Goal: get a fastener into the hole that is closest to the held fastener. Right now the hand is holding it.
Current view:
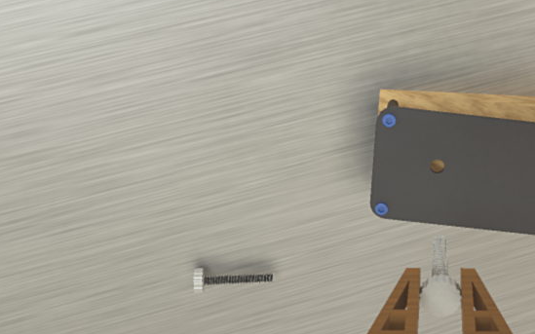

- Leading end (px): (439, 241)
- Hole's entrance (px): (437, 166)
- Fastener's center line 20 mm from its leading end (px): (439, 271)
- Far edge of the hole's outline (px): (437, 173)
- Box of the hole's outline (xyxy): [430, 159, 444, 173]
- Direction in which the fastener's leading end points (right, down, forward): [0.01, -0.41, 0.91]
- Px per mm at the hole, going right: 2.3
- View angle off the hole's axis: 21°
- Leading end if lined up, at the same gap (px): (435, 242)
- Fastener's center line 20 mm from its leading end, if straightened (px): (439, 272)
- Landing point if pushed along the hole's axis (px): (440, 166)
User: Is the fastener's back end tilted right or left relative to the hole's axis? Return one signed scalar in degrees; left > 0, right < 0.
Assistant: -1
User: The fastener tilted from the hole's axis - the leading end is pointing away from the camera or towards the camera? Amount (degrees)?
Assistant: 1° away
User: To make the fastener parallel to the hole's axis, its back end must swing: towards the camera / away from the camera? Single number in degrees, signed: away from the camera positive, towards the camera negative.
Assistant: 1
